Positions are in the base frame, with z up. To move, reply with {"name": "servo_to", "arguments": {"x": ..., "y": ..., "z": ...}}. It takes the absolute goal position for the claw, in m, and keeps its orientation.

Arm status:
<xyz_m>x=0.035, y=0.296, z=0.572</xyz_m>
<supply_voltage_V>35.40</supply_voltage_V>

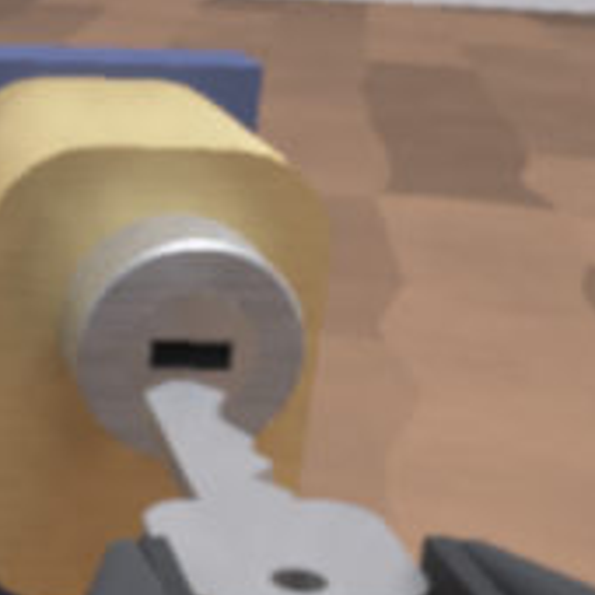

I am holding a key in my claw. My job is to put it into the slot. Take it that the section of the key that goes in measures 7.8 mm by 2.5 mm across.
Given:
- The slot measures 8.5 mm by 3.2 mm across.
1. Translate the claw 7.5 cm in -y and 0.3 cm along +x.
{"name": "servo_to", "arguments": {"x": 0.038, "y": 0.221, "z": 0.572}}
